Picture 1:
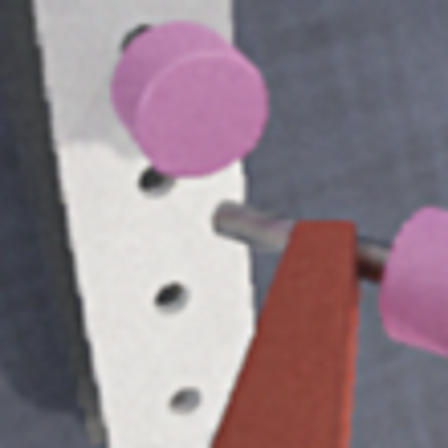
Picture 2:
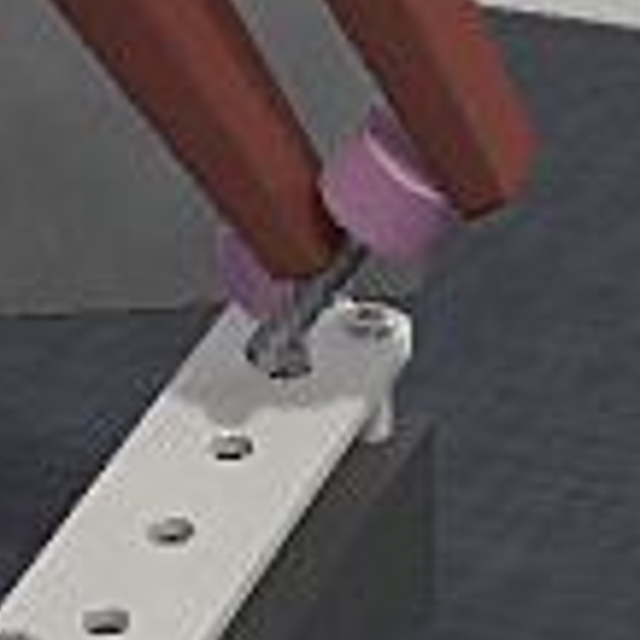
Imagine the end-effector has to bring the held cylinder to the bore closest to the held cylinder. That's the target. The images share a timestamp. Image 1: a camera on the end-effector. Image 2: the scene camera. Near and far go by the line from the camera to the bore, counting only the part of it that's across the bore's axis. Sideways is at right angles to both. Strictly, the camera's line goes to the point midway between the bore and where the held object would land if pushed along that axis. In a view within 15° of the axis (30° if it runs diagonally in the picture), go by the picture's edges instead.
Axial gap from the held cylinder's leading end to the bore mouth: 12.6 mm
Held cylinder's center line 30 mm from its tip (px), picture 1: (435, 279)
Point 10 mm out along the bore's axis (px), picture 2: (228, 376)
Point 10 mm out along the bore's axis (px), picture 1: (182, 216)
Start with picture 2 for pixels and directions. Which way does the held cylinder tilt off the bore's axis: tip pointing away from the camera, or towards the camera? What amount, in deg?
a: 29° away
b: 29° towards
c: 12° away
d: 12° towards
c
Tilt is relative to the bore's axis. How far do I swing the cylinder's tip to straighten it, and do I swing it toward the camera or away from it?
12°, toward the camera
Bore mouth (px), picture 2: (230, 446)
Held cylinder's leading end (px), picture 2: (258, 361)
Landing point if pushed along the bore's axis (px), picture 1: (183, 171)
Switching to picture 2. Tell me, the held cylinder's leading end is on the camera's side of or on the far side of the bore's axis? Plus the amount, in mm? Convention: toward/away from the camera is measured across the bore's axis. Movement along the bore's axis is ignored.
Camera's side, 1.0 mm
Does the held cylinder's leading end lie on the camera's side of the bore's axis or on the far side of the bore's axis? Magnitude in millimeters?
Camera's side, 1.0 mm
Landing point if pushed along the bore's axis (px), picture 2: (260, 450)
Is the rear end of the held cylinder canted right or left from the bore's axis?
Right
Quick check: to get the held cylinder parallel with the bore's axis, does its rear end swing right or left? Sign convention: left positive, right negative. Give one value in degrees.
31
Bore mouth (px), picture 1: (157, 181)
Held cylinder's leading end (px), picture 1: (217, 216)
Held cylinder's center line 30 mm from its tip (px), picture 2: (389, 192)
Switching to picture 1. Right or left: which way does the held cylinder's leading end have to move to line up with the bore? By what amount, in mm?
Left, 3.5 mm
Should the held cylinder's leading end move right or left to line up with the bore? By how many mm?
Left, 3.5 mm
